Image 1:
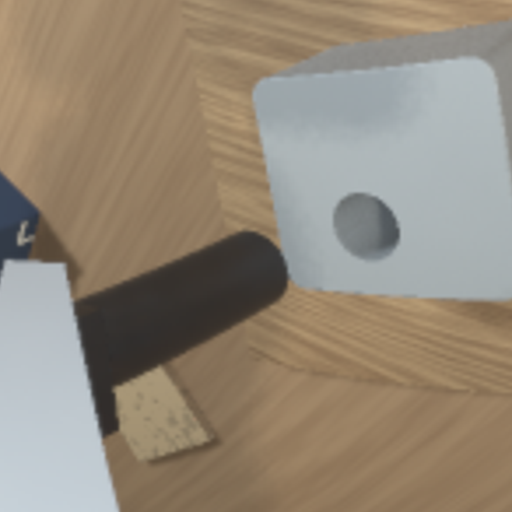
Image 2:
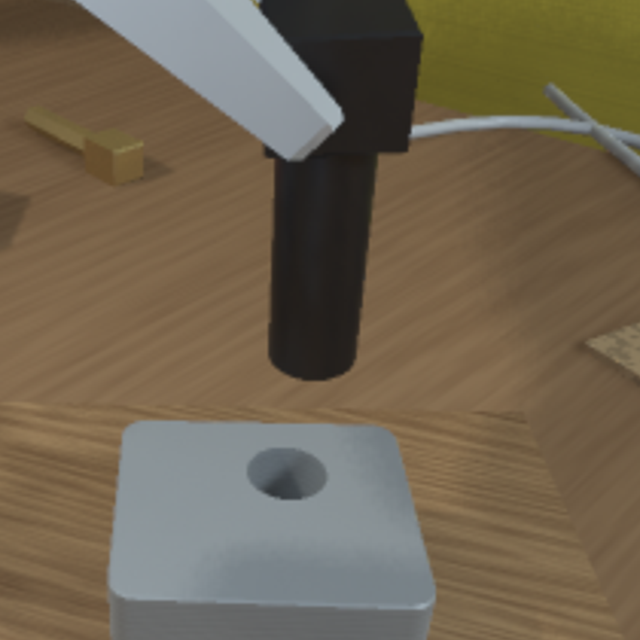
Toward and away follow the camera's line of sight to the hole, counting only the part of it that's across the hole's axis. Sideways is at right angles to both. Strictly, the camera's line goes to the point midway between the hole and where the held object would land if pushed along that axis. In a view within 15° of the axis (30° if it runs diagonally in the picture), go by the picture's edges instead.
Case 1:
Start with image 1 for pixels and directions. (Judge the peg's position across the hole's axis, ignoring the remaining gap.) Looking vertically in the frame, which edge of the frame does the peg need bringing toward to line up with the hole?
The bottom edge
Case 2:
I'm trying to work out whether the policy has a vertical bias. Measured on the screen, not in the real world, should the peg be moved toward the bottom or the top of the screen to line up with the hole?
Bottom
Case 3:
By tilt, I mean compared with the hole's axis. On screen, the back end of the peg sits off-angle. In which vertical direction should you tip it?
Down
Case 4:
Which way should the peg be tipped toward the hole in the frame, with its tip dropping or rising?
rising
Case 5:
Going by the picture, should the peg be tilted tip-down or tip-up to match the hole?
tip-up
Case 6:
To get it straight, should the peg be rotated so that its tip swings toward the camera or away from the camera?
Toward the camera
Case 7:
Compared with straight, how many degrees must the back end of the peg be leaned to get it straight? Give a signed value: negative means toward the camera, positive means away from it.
+4.3°
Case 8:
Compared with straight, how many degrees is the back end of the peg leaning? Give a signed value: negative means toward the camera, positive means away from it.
-4.3°
